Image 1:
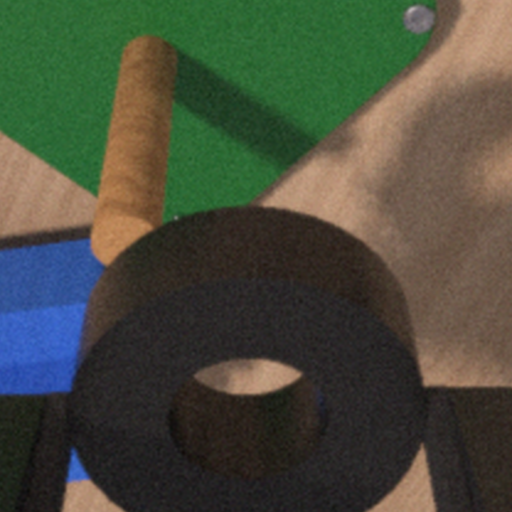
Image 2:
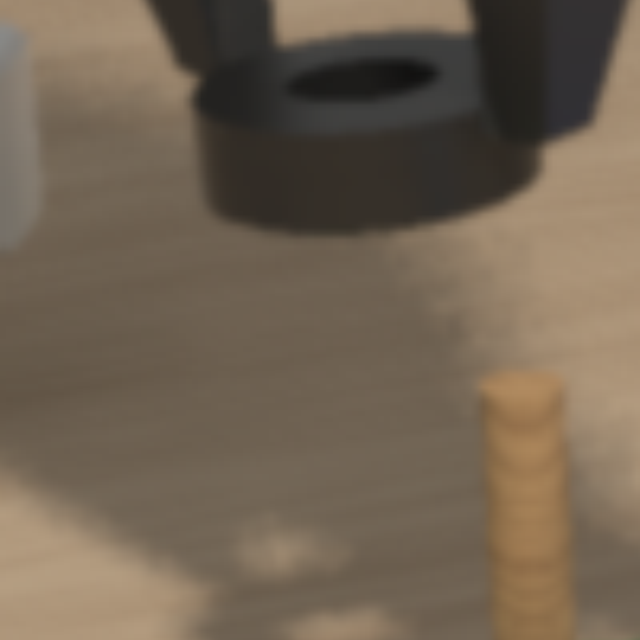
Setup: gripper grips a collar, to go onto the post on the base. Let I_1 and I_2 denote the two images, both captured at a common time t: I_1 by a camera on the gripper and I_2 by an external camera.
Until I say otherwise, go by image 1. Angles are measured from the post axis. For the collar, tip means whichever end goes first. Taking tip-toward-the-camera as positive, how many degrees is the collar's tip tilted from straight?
-2.5 degrees
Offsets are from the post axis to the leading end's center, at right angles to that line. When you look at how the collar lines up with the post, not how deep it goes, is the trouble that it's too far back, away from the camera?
No
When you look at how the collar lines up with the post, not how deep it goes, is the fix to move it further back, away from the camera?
Yes
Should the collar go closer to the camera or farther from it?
Farther
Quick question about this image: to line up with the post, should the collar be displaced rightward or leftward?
It should be displaced leftward.
